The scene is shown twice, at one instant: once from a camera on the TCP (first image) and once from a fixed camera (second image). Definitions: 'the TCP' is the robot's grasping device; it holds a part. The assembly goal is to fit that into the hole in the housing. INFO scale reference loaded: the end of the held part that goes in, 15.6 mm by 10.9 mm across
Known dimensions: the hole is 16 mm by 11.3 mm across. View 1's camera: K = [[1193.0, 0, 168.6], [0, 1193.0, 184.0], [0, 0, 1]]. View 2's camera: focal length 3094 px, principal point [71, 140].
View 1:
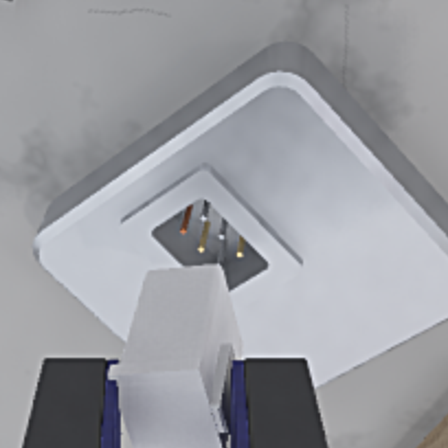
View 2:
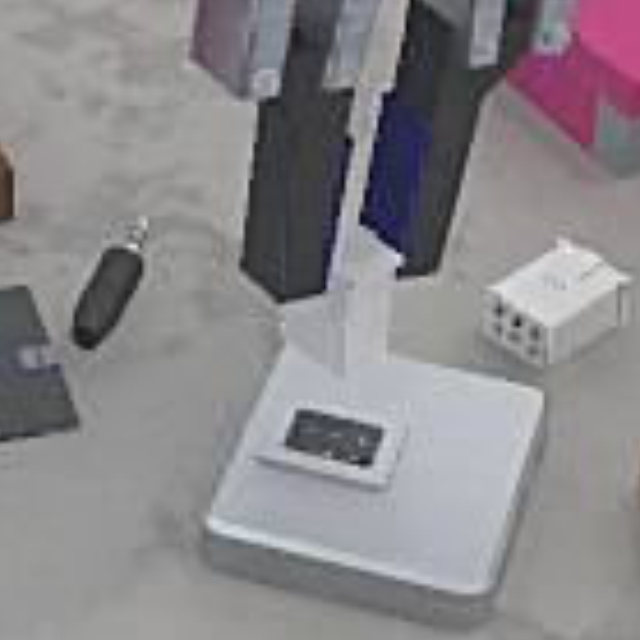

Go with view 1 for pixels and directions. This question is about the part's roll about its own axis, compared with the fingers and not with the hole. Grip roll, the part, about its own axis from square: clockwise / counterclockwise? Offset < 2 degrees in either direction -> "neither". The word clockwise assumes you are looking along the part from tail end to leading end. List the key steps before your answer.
Across its leading end, its midline runs from [157, 313] to [233, 307]
Square in the fingers, that would run from [156, 306] to [234, 314]
So it's rolled about 14° counterclockwise
Final answer: Counterclockwise
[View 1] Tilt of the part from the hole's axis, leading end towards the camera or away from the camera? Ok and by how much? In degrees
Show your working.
If it were straight, the part would be seen about 41° from end-on
It's seen about 41° from end-on
Its tail end leans 41 - 41 = 0°
Final answer: 0 degrees
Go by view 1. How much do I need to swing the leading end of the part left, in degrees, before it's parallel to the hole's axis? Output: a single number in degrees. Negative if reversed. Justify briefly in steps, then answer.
Leading end at [195, 310]
20 mm back along its center line: [172, 413]
If it were straight, that would be at [172, 413]
The difference has a component of 0.0 px right
At about 8.05 px/mm, that's 0.0 / 8.05 = 0.0 mm
Its tail end leans asin(0.0 / 20) = 0° that way
Final answer: 0
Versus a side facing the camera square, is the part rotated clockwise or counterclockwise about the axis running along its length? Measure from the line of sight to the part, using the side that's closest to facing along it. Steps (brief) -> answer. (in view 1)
Across its leading end, its midline runs from [157, 313] to [233, 307]
Square to the camera, that would run from [156, 301] to [233, 319]
So it's rolled about 23° counterclockwise
Final answer: Counterclockwise
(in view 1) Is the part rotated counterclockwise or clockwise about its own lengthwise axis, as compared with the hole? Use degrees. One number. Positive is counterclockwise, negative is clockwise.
-29
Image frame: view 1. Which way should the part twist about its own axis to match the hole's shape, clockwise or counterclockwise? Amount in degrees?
29 degrees counterclockwise
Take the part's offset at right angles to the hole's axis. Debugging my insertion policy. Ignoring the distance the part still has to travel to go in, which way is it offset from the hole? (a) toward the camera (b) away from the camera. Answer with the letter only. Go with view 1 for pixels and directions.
a
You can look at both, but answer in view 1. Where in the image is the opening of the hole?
[210, 249]
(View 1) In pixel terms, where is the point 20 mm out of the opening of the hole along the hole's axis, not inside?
[190, 335]
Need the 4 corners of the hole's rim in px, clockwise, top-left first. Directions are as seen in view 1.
[148, 232], [202, 196], [272, 266], [216, 299]
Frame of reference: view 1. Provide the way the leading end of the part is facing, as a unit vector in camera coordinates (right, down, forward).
[0.16, -0.55, 0.82]
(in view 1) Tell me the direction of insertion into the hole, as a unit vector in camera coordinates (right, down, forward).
[0.16, -0.55, 0.82]
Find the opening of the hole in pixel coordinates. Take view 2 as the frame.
[334, 437]
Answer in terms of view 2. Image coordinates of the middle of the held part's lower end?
[333, 346]
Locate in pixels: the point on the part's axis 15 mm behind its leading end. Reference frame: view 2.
[339, 277]
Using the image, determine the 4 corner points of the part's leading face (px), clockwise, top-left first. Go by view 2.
[278, 337], [322, 311], [388, 354], [344, 382]
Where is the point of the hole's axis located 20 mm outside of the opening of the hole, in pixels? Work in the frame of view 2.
[341, 349]
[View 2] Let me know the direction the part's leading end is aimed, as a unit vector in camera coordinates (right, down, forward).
[-0.02, 0.81, 0.59]
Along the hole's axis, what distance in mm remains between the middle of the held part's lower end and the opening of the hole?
18.2 mm
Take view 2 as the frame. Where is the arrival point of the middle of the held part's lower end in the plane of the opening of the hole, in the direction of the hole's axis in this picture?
[326, 426]
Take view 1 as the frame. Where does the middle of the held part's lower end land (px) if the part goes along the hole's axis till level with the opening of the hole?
[212, 232]
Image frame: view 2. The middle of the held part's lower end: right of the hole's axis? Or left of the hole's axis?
Left
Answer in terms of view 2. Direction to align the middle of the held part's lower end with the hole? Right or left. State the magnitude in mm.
1.5 mm right
